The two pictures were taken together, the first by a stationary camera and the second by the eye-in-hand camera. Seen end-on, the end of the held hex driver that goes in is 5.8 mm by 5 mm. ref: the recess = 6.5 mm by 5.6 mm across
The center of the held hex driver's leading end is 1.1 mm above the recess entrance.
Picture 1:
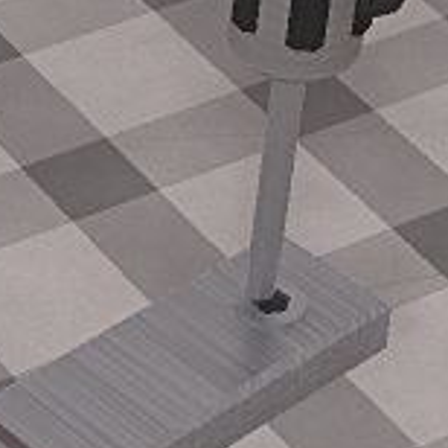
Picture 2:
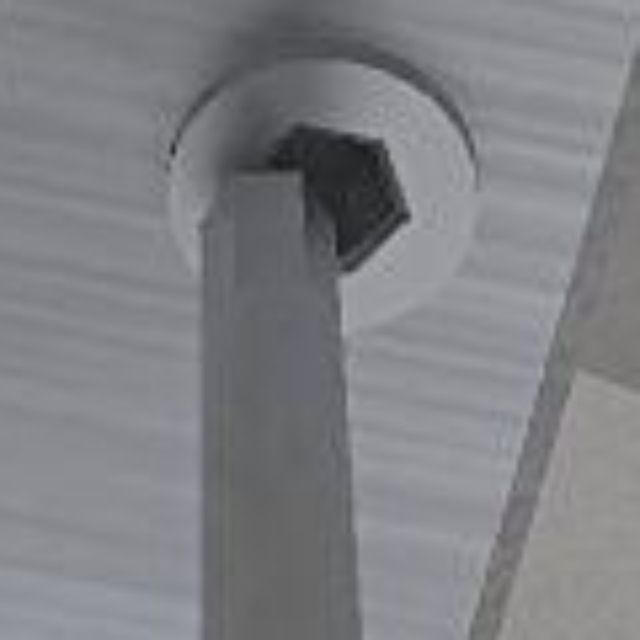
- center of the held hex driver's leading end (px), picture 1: (259, 292)
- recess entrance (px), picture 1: (271, 300)
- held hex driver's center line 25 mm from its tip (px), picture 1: (274, 189)
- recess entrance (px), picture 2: (322, 199)
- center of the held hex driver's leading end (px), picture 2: (266, 219)
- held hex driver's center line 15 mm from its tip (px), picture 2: (273, 408)
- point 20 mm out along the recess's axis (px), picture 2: (311, 449)
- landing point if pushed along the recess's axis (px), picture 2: (267, 207)
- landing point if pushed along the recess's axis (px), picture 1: (259, 296)
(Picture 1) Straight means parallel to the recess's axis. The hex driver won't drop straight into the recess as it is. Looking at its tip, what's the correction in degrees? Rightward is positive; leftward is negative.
+2°
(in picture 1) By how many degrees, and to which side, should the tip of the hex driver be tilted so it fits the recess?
2° to the right
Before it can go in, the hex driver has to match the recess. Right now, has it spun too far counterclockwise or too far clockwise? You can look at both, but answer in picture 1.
counterclockwise
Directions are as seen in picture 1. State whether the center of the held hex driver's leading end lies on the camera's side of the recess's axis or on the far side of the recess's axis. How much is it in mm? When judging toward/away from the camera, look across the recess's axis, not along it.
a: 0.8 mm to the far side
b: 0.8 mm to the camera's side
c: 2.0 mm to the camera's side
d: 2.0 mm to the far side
a
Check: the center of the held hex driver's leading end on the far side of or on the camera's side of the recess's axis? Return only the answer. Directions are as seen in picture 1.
far side
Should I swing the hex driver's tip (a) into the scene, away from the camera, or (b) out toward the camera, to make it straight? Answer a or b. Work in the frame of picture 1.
b
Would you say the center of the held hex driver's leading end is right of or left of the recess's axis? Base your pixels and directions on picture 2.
left
